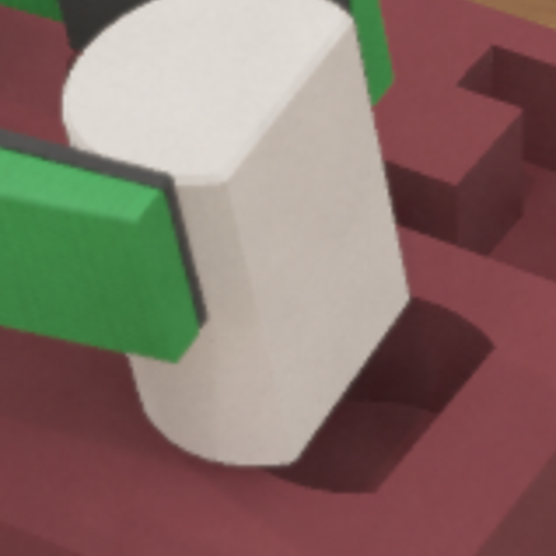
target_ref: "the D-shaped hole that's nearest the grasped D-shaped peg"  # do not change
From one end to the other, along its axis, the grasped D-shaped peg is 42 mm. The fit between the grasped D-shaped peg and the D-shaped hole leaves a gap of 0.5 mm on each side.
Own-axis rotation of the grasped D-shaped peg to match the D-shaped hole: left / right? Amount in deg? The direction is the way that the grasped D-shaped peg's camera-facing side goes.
1° left
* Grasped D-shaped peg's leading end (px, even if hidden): [282, 362]
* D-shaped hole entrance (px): [361, 388]
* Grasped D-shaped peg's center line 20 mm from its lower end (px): [251, 232]
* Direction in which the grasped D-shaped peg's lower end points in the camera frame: [0.14, 0.78, 0.61]
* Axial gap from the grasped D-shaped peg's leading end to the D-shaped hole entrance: 3.8 mm
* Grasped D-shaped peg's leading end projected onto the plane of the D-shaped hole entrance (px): [283, 387]
